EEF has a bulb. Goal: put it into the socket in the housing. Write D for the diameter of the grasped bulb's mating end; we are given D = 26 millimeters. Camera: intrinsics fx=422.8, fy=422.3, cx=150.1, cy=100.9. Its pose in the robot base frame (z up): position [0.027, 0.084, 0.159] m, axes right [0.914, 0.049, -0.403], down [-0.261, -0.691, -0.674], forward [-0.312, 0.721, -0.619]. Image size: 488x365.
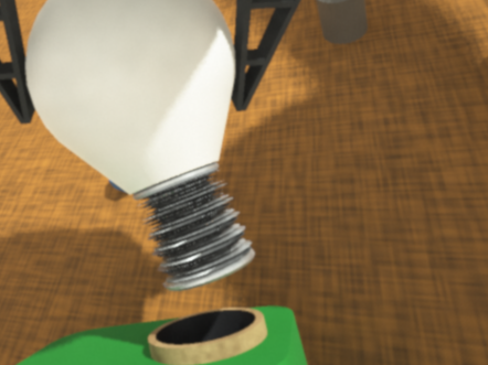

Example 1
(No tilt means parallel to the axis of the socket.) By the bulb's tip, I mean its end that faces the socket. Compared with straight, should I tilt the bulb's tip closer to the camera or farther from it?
Closer to the camera.
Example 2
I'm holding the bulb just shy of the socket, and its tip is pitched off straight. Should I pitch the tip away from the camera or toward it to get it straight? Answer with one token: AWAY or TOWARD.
TOWARD
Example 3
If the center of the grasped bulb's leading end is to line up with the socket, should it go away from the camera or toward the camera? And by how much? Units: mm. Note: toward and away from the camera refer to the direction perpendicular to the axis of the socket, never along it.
away, 3.8 mm
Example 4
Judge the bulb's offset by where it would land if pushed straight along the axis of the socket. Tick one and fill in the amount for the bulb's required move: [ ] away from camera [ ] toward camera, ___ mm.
Away from camera, 3.8 mm
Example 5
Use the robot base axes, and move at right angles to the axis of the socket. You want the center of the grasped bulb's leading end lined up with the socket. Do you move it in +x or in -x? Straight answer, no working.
-x
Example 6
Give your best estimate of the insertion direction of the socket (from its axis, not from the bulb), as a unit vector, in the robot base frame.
[0.02, -0.82, -0.57]
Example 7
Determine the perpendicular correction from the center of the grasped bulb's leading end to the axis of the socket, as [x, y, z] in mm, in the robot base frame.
[-5.4, 1.2, -1.9]
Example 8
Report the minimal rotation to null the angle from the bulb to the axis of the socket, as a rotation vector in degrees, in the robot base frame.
[-5, 4, -6]
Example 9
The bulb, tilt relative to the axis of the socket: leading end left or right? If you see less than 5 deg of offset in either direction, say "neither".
right
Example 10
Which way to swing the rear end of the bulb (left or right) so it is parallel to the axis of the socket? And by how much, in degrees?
right, 9 deg
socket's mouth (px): x=205, y=325
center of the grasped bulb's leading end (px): x=210, y=271
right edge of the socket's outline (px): x=255, y=315
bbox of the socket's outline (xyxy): [155, 309, 255, 344]
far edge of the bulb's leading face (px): x=207, y=264
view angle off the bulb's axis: 79 deg
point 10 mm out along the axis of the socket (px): x=196, y=285
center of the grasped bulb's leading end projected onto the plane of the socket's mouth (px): x=223, y=326
